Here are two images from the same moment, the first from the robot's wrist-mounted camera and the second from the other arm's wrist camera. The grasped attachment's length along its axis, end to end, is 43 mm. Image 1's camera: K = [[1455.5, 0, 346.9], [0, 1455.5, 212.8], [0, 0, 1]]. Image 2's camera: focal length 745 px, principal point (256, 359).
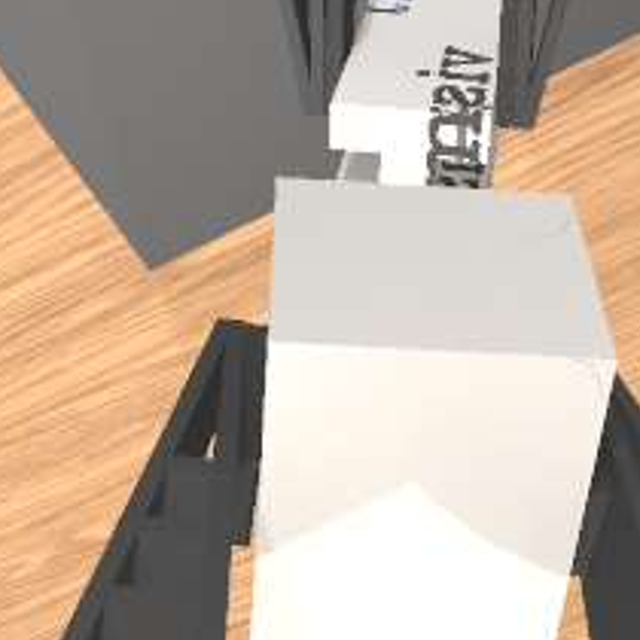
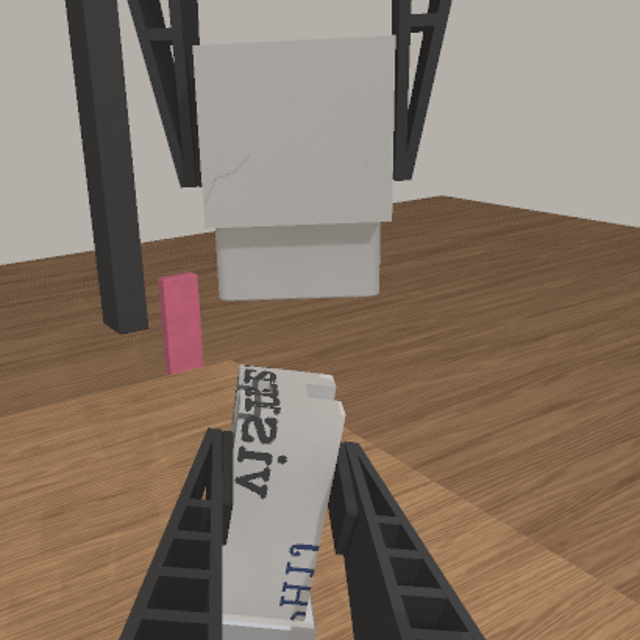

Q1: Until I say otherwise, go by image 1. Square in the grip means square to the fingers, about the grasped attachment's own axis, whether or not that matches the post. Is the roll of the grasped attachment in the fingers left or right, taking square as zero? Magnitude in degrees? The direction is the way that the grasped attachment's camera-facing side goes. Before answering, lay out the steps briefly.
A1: Across its leading end, its midline runs from (274, 282) to (517, 295)
Square in the fingers, that would run from (274, 276) to (515, 301)
So it's rolled about 3° left
So: Left, 3°
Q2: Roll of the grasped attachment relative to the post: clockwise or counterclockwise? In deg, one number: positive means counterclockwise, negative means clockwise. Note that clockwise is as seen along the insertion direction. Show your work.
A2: Across its leading end, its midline runs from (274, 282) to (517, 295)
Matched to the post, that would run from (274, 288) to (518, 288)
So it's rolled about 4° clockwise
So: -4
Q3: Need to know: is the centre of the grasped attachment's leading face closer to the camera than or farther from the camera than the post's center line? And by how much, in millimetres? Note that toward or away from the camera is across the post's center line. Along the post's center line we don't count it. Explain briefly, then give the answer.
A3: Image 1: leading end at (396, 288), post at (407, 179)
Image 2: leading end at (297, 279), post at (289, 388)
Let g be the gap along the axis, d the offset away from image 1's camera, and s the offset to the right in image 1
s ≈ 2.0 mm
In image 1 it looks 13.0 mm out along the axis: 0.51 g + 0.86 d - 0.01 s = 13.0
In image 2 it looks 21.6 mm out along the axis: 0.93 g + 0.38 d + 0.02 s = 21.6
Solving: g = 22.4 mm, d = 1.8 mm
So: Farther, 1.8 mm
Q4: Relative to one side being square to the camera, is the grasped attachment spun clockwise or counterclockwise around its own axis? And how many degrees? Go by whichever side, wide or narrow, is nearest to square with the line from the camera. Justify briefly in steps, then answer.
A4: Across its leading end, its midline runs from (274, 282) to (517, 295)
Square to the camera, that would run from (274, 298) to (518, 279)
So it's rolled about 9° clockwise
So: Clockwise, 9°
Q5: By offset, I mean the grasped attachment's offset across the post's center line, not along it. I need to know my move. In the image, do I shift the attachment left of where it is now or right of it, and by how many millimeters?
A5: Left of it, 2.0 mm
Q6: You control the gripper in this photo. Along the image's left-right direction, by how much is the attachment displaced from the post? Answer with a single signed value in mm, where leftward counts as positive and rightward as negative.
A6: -2.0 mm
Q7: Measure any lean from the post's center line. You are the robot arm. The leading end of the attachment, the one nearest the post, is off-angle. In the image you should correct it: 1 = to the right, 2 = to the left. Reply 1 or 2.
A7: 1
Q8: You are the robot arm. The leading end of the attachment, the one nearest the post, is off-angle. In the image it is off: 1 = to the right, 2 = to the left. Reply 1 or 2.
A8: 2
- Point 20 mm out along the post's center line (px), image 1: (386, 261)
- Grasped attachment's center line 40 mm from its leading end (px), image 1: (414, 526)
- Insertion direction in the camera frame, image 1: [0.16, -0.51, 0.84]
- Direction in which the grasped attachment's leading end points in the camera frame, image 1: [-0.02, -0.53, 0.85]
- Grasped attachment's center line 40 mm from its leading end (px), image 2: (292, 63)
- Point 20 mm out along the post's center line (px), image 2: (304, 295)
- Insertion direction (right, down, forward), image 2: [-0.14, 0.93, 0.35]
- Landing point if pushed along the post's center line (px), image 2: (281, 383)
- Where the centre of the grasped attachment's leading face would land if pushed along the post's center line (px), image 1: (419, 194)
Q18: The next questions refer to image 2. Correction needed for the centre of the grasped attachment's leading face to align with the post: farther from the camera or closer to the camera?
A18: Closer
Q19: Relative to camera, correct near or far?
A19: Near
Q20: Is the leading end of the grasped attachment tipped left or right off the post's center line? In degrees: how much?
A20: Right, 10°
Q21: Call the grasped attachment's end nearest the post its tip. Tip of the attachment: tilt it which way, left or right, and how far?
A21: 10° to the left
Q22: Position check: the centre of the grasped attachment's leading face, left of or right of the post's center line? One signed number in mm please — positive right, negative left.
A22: -1.9
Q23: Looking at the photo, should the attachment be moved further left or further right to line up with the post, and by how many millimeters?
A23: Further right, 1.9 mm
